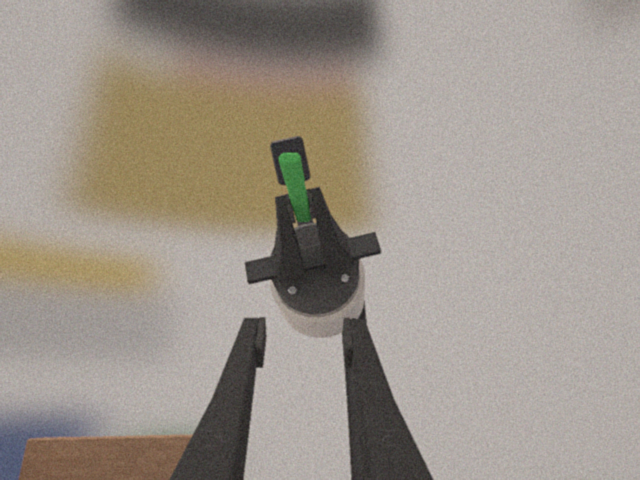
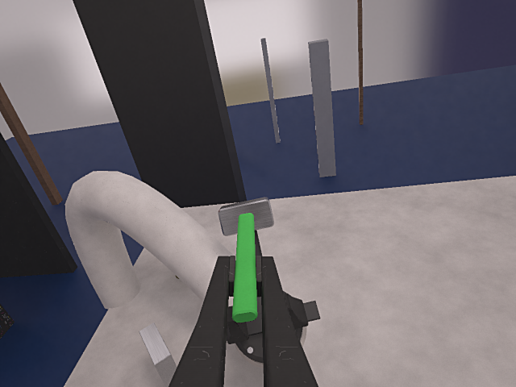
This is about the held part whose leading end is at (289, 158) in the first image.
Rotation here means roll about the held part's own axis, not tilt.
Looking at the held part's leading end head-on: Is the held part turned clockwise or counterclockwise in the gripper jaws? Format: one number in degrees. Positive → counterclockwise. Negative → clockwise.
-11
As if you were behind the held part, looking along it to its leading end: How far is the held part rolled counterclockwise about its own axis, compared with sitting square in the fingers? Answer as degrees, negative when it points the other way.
11
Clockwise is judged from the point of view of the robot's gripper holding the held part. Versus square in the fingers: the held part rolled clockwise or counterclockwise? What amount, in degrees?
counterclockwise, 11 degrees
